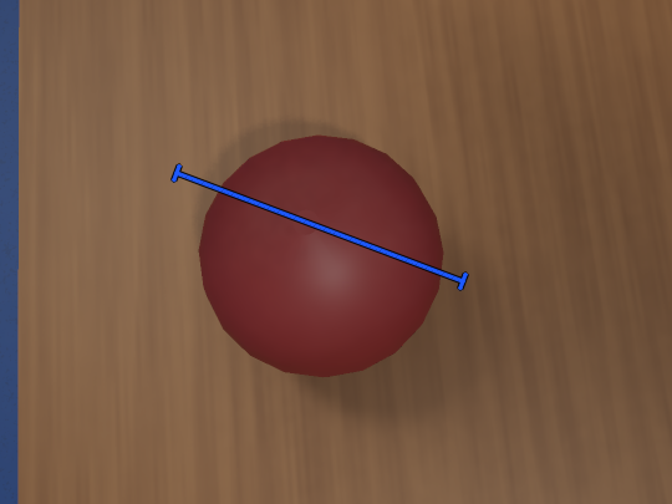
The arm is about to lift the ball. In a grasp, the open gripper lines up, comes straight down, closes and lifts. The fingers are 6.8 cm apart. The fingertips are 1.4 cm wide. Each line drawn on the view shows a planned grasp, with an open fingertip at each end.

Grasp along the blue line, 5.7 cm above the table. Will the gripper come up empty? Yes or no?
Yes
